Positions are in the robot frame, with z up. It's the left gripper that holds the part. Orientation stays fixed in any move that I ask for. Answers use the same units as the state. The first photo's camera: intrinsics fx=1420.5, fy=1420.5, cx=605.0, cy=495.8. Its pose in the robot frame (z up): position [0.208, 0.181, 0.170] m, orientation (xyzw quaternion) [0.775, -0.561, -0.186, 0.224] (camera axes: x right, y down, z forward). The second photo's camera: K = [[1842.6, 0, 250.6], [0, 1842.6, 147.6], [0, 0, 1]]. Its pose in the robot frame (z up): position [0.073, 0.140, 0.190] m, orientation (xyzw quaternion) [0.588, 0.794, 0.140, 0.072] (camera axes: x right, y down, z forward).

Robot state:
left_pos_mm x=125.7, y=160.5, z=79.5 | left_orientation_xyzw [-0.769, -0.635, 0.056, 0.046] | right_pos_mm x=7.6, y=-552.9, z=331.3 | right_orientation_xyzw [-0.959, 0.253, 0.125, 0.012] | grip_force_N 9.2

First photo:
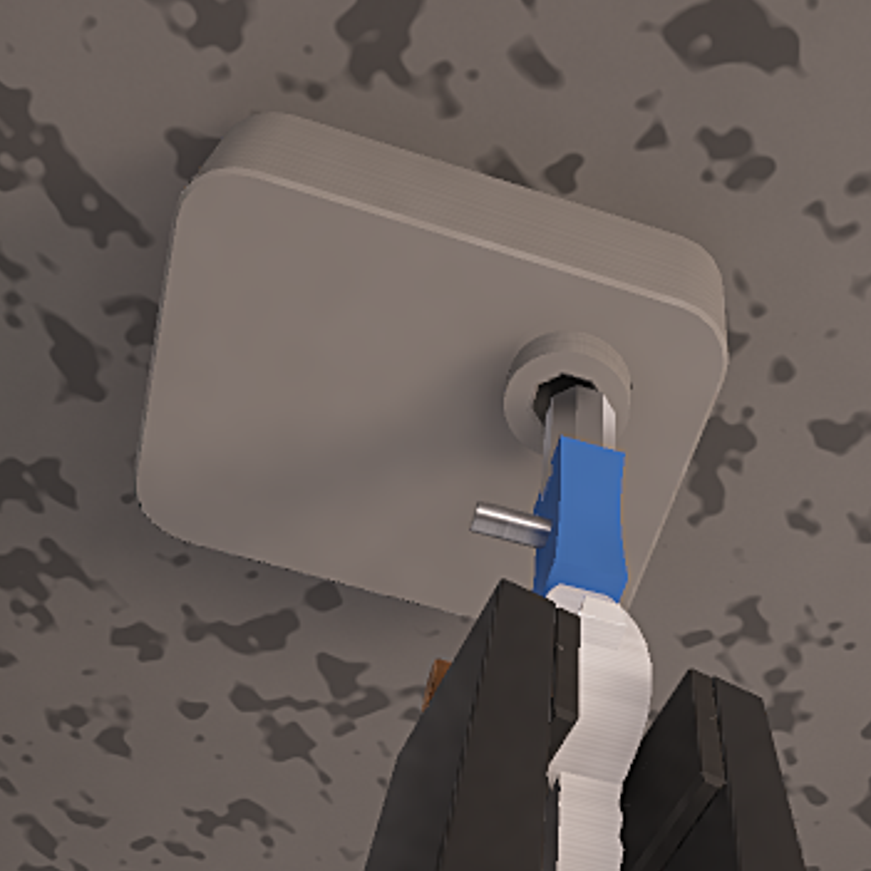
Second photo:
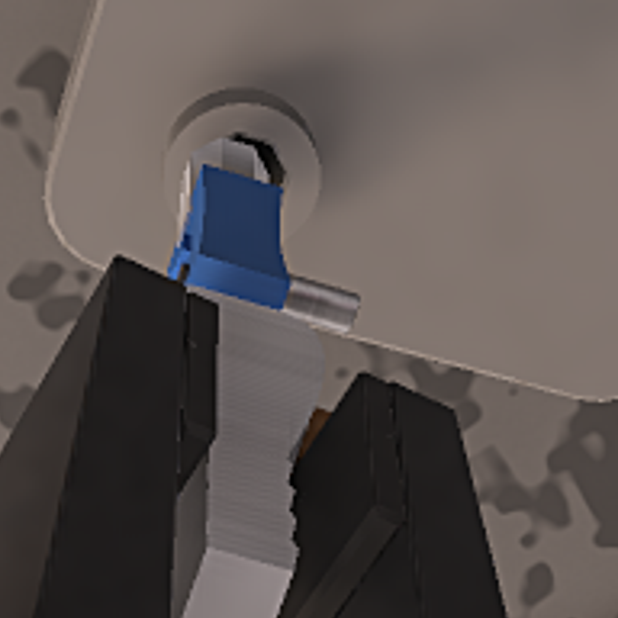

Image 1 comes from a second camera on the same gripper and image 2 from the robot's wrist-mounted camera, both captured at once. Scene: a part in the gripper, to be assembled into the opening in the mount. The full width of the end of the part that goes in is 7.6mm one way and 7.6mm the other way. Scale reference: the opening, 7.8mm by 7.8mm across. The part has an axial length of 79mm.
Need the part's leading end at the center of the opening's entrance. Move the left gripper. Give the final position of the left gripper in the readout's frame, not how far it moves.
x=125.6, y=162.1, z=79.2
